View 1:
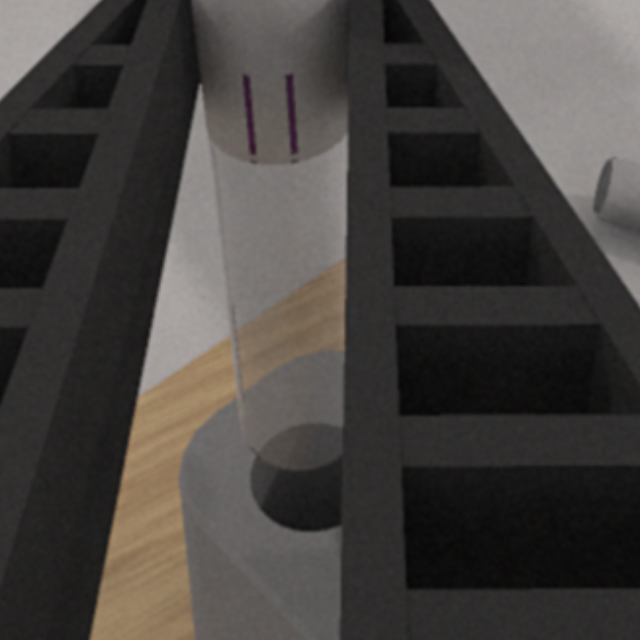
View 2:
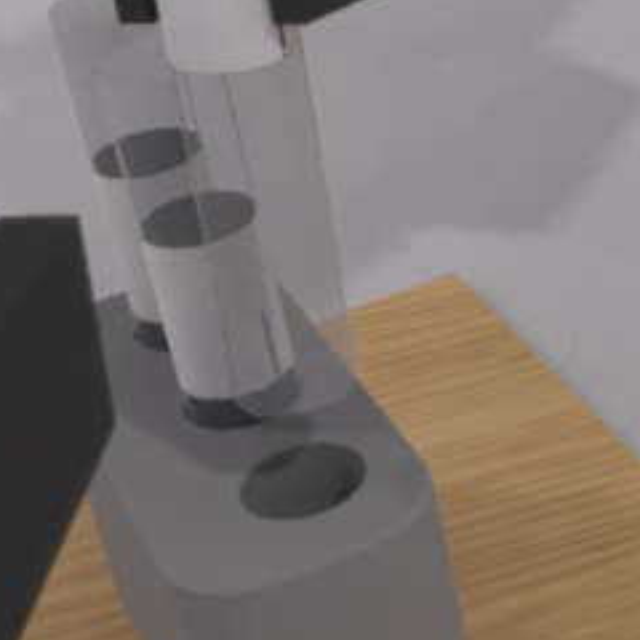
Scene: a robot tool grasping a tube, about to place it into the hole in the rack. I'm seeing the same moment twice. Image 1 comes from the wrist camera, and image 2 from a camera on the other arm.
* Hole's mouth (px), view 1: [312, 474]
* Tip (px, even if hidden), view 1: [302, 419]
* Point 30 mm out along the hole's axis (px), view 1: [306, 290]
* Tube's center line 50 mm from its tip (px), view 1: [277, 78]
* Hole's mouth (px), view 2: [303, 480]
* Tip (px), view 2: [297, 390]
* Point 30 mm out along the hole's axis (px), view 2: [252, 275]
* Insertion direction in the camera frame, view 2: [0.09, 0.88, 0.46]
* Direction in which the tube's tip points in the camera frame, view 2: [0.06, 0.91, 0.41]
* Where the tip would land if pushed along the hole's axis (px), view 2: [316, 470]
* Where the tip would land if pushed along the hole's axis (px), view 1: [305, 490]
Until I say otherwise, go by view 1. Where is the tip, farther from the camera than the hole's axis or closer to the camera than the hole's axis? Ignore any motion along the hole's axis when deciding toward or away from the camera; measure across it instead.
Closer
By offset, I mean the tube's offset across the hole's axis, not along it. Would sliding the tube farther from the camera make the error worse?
No
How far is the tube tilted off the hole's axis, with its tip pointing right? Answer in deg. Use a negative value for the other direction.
1
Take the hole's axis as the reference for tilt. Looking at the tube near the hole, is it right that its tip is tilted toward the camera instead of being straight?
No
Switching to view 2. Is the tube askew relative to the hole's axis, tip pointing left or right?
Left
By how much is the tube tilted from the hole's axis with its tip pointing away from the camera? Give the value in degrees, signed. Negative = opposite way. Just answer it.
-2
